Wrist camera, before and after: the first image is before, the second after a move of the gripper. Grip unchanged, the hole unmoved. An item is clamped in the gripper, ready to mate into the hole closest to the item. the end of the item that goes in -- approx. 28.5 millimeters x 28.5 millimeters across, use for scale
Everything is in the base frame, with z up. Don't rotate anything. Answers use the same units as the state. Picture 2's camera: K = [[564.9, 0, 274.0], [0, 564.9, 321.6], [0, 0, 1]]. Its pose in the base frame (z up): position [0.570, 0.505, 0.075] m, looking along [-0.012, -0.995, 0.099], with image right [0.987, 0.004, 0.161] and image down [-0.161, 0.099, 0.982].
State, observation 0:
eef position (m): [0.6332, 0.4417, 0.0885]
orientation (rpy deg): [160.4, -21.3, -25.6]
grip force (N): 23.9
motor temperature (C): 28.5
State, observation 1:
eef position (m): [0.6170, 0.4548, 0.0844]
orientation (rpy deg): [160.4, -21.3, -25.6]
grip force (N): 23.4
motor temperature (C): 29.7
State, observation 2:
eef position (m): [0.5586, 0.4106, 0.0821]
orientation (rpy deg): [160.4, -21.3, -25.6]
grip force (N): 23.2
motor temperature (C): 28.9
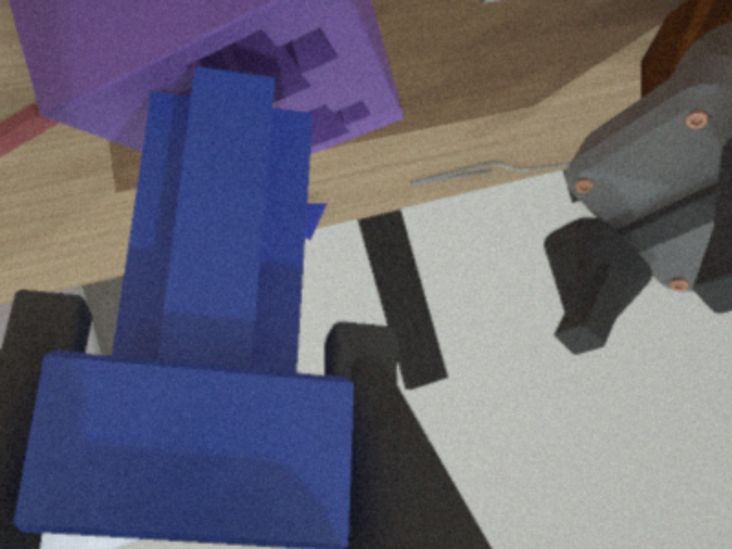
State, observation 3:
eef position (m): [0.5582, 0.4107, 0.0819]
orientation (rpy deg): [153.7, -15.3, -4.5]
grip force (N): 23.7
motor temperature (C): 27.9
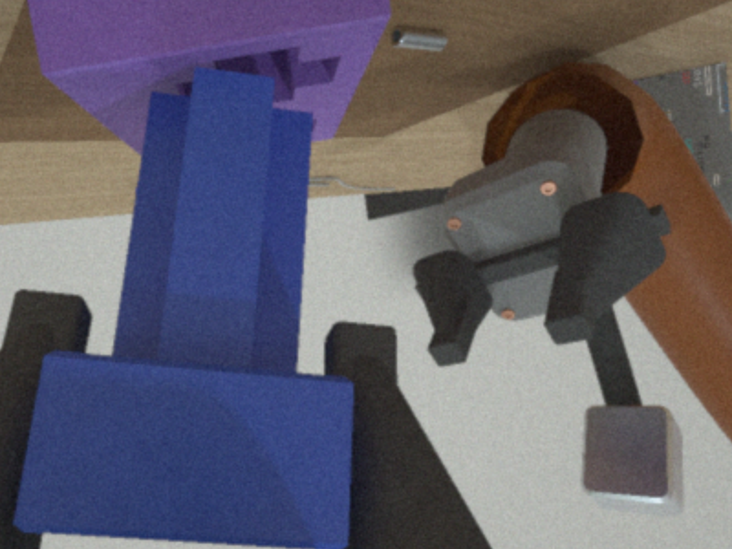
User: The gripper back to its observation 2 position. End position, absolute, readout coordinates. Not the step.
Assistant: [0.5586, 0.4106, 0.0821]
